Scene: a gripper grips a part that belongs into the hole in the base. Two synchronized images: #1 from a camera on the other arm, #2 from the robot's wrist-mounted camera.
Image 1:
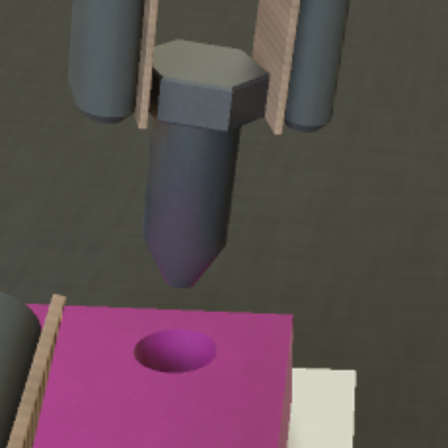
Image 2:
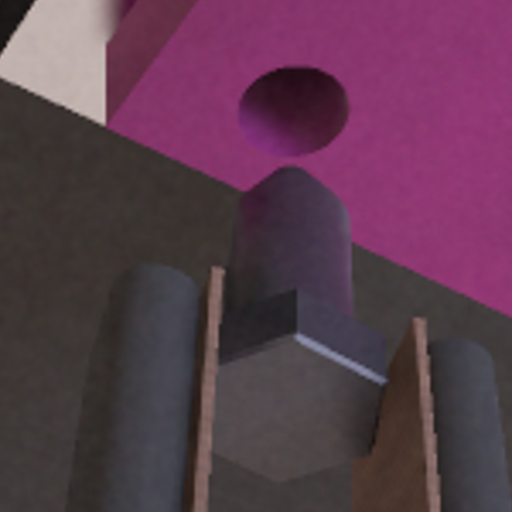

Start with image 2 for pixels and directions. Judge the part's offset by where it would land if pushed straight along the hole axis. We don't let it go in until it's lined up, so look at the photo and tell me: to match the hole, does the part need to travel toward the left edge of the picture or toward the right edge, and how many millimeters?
Toward the right edge, 2.0 mm
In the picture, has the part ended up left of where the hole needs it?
Yes
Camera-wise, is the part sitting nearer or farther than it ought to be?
farther
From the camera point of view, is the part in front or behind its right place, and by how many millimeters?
Behind, 0.8 mm
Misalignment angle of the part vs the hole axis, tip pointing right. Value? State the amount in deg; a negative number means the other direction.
6
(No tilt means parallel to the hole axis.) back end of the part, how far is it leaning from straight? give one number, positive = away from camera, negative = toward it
-3°
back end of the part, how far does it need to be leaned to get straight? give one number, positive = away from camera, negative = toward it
+3°
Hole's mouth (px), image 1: (175, 350)
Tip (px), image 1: (179, 281)
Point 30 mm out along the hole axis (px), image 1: (170, 196)
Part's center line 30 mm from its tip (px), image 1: (197, 118)
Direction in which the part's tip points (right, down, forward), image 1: [-0.17, 0.85, 0.50]
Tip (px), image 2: (290, 182)
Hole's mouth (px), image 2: (293, 112)
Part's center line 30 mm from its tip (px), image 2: (287, 350)
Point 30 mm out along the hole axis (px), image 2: (322, 267)
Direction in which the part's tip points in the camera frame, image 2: [0.01, -0.65, 0.76]
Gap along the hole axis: 0.0130 m
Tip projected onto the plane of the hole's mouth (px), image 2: (279, 120)
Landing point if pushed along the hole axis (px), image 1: (182, 345)
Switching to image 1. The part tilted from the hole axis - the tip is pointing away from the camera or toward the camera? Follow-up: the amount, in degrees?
Toward, 1°
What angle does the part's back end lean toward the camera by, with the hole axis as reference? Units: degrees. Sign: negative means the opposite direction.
-1
